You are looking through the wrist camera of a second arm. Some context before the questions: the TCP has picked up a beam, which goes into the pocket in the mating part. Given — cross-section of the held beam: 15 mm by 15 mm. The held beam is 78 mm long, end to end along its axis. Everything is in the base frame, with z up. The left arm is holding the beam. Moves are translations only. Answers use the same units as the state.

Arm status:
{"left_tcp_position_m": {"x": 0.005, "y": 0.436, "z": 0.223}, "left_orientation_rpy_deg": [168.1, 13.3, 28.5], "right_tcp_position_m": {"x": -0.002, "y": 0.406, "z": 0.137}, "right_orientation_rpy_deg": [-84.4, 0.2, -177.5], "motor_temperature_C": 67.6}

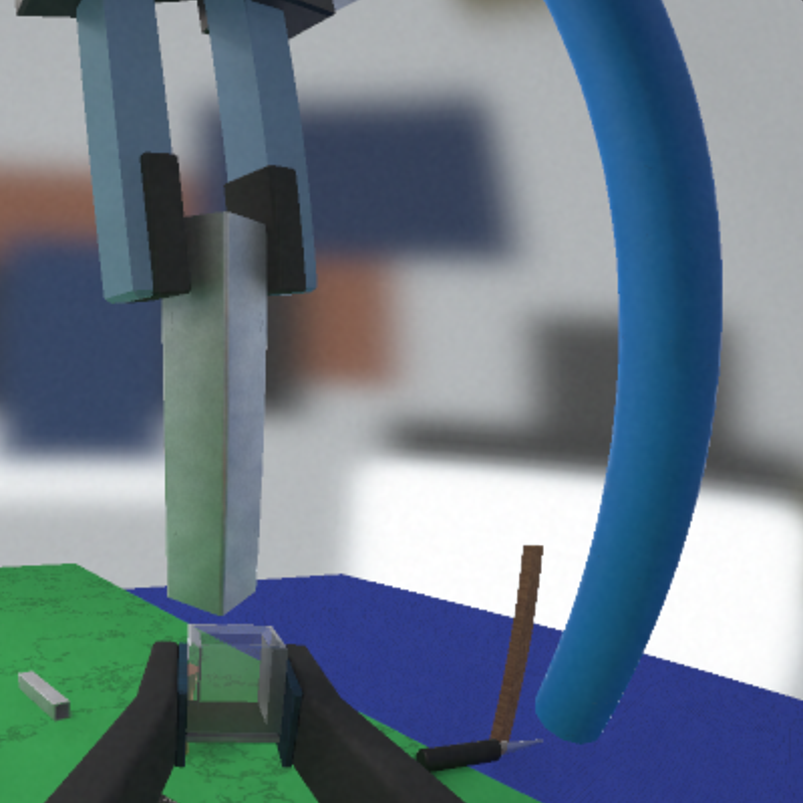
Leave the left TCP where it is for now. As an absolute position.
{"x": 0.005, "y": 0.436, "z": 0.223}
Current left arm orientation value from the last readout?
[168.1, 13.3, 28.5]
